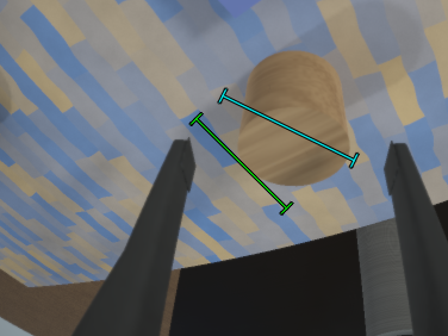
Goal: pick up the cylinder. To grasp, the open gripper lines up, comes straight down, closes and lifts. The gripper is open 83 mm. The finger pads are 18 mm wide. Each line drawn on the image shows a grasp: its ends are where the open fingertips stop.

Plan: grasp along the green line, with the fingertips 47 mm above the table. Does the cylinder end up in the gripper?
No.
